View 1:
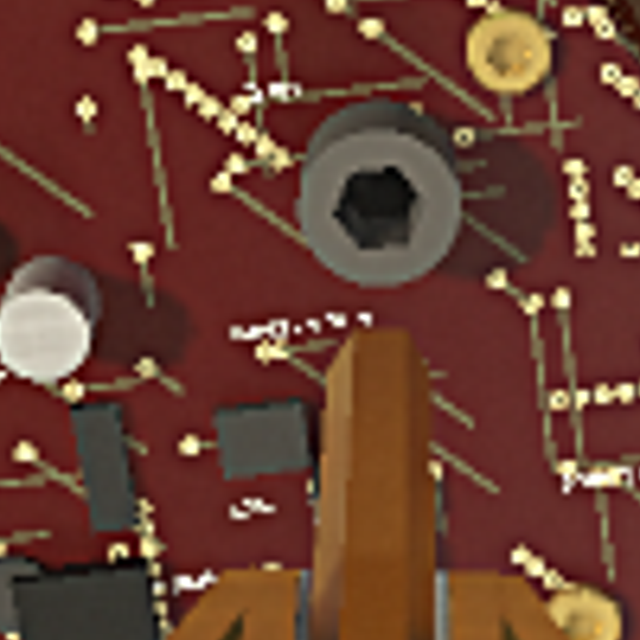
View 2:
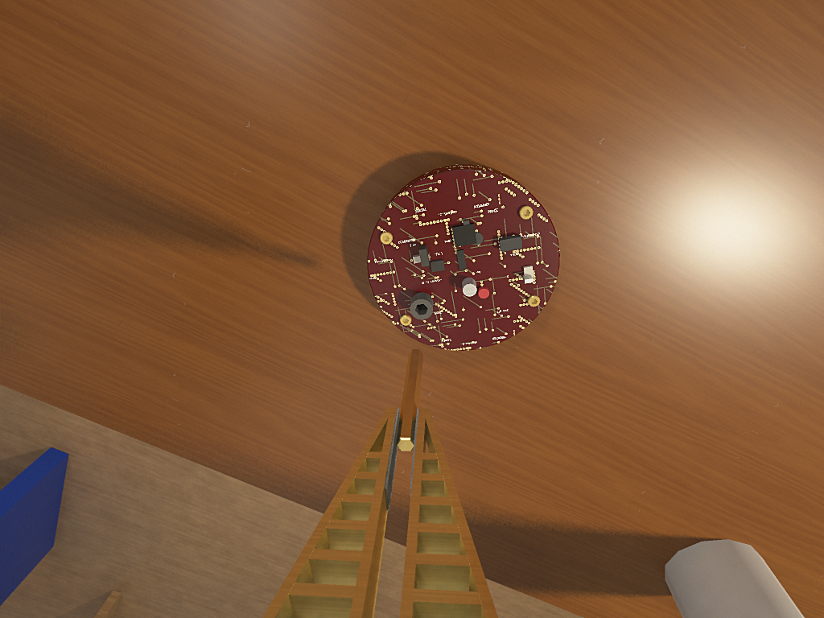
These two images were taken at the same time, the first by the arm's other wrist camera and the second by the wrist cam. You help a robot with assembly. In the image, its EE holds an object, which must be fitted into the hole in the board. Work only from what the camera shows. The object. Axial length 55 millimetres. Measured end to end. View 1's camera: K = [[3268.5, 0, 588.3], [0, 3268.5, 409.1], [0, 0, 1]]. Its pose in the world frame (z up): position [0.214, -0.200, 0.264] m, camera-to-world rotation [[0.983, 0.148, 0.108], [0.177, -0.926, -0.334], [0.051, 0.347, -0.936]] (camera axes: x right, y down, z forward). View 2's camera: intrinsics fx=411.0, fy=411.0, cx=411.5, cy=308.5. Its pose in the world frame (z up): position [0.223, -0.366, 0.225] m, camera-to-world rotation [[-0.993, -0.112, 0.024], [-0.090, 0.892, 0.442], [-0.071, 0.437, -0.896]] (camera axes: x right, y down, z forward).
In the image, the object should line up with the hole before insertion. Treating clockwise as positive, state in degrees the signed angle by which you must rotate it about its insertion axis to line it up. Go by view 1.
-9°
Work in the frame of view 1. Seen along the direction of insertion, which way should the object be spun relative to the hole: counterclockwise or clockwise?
It should be spun counterclockwise.
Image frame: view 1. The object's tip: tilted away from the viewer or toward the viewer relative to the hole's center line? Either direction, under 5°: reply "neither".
neither
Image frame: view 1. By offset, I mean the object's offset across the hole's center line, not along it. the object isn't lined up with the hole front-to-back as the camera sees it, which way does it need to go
back, away from the camera
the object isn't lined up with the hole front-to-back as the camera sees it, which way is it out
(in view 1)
forward, toward the camera
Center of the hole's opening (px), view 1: [379, 208]
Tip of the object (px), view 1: [379, 369]
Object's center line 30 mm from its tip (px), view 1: [374, 556]
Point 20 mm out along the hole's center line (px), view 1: [376, 293]
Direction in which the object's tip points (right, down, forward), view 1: [-0.05, -0.35, 0.94]
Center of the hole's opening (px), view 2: [421, 309]
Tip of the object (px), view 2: [416, 354]
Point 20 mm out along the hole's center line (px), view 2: [419, 327]
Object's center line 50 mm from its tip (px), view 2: [406, 435]
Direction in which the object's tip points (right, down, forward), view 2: [0.07, -0.44, 0.90]
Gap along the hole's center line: 41 mm
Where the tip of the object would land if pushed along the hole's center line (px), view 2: [420, 312]
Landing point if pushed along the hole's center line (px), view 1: [384, 183]
